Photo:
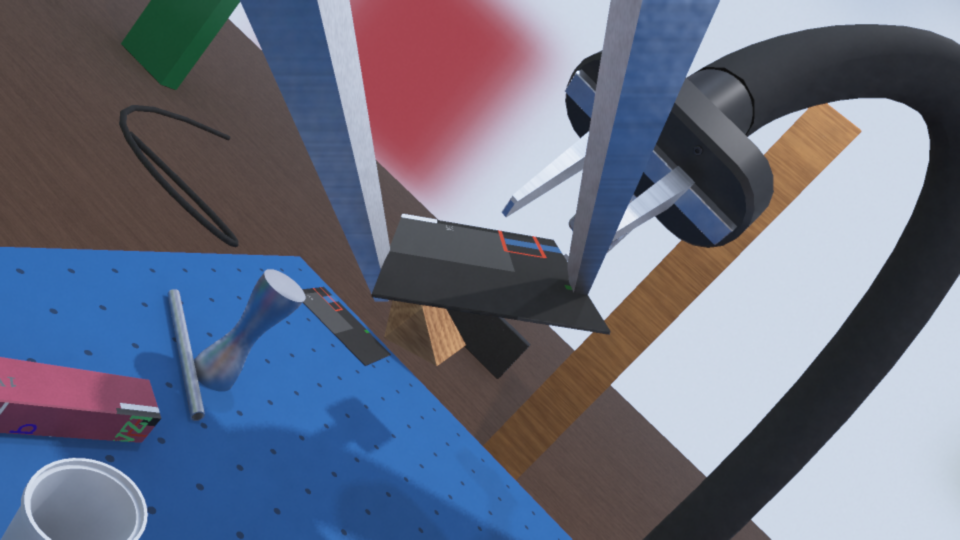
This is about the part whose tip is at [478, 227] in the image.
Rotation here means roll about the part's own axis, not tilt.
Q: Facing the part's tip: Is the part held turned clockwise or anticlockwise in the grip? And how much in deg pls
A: Anticlockwise, 10°
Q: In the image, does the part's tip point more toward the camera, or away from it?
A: Away
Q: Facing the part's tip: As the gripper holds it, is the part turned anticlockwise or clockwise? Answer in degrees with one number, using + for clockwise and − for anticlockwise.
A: -10
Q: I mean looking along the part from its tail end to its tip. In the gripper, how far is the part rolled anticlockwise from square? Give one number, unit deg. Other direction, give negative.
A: -10
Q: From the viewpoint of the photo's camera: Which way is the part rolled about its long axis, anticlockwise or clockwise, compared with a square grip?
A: Clockwise
